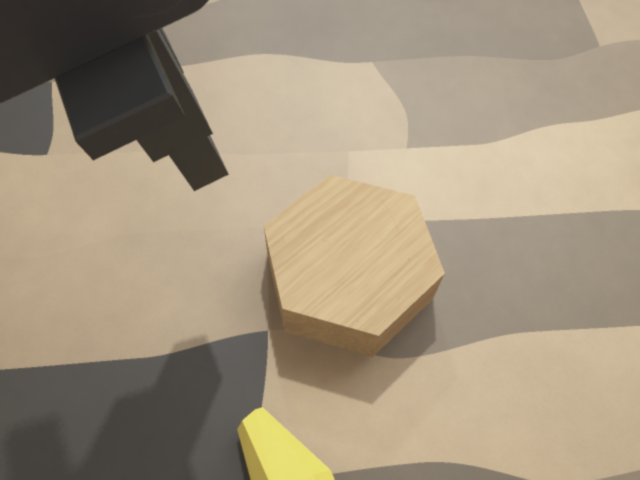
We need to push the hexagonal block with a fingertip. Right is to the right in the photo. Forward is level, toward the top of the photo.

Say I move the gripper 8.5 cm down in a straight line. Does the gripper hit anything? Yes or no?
Yes
